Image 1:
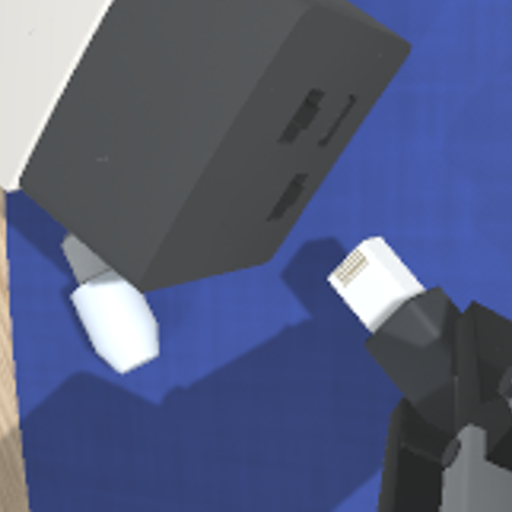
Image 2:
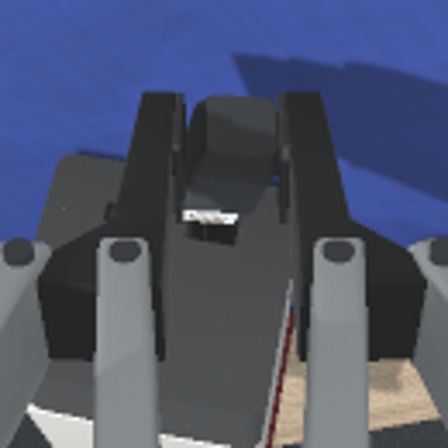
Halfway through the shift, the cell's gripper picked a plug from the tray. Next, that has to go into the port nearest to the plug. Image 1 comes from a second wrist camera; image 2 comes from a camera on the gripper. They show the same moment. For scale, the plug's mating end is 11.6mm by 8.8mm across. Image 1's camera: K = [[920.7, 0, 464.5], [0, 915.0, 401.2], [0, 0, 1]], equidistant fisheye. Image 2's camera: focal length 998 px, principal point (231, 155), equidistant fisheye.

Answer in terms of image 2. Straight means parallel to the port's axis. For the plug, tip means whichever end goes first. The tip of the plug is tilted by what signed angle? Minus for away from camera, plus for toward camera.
-6°

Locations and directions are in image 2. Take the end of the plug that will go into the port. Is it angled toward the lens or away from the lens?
Away from the lens

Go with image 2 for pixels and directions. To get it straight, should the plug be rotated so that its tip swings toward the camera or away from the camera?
Toward the camera

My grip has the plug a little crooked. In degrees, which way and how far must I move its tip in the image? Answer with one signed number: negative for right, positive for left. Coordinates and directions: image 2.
-10°

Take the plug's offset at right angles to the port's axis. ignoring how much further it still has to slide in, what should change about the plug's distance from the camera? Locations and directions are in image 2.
make it farther

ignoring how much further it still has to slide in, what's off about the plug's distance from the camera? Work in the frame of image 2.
it's too close

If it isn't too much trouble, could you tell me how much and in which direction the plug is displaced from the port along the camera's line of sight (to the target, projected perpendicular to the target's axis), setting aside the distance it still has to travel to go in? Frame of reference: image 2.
4.6 mm toward the camera

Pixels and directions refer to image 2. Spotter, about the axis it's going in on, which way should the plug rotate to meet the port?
Clockwise

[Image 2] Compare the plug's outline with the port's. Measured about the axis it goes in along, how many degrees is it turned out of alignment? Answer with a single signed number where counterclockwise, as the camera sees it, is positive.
+10 degrees

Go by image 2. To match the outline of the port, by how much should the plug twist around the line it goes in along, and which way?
Clockwise, 10°.
